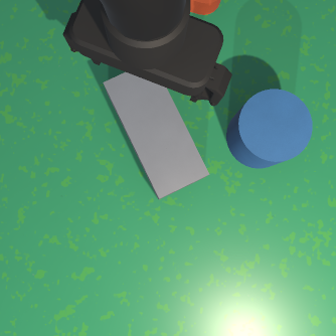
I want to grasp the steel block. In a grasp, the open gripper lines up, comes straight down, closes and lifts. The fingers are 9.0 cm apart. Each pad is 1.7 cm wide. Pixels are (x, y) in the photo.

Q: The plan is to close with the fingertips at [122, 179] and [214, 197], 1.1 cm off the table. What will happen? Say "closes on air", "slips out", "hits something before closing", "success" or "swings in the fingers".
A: slips out
